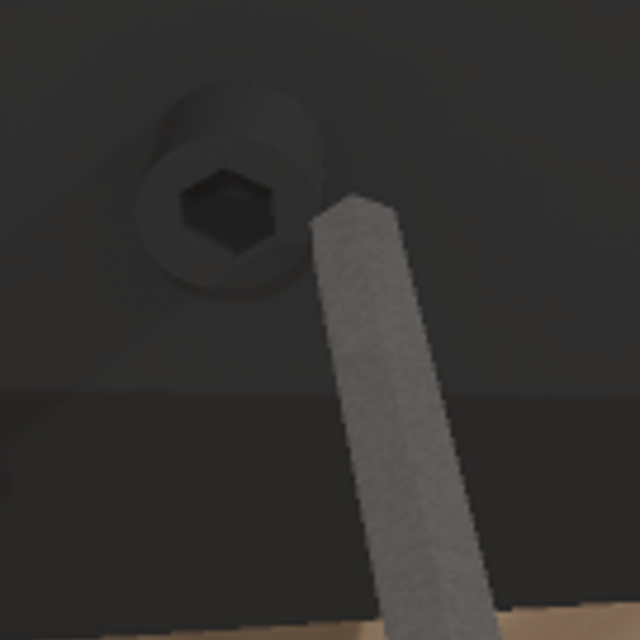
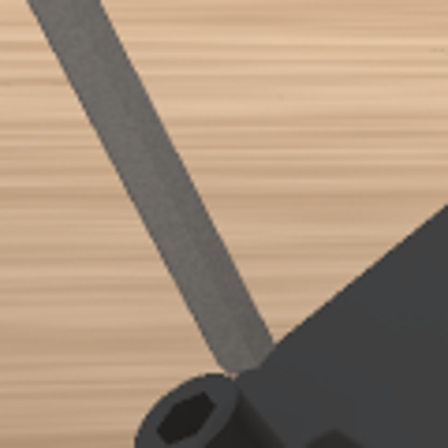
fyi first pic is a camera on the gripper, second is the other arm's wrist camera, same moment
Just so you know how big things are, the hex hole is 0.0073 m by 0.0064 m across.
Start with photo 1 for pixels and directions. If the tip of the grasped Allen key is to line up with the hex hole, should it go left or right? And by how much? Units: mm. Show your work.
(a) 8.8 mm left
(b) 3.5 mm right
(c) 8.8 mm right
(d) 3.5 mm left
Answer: Tip at (353, 232), hex hole at (227, 213)
Gap along the axis ≈ 1.6 mm
Pushed straight in, it lands at (354, 219)
Its miss has a component of 127.1 px right
Scale that way ≈ 14.48 px/mm
Offset = 127.1 / 14.48 = 8.8 mm
Final answer: a
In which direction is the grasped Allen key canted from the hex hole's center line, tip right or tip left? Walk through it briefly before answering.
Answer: Tip at (353, 232)
30 mm back along its center line: (410, 492)
If it were straight, that would be at (322, 501)
The difference has a component of 86.2 px right
At about 17.04 px/mm, that's 86.2 / 17.04 = 5.1 mm
Its tail end leans asin(5.1 / 30) = 10° that way, so its tip points left
Final answer: Left
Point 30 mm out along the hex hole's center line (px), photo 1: (173, 479)
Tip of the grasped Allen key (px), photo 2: (247, 357)
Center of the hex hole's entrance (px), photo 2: (185, 418)
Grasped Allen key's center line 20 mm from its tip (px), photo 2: (165, 199)
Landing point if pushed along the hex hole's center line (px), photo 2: (256, 368)
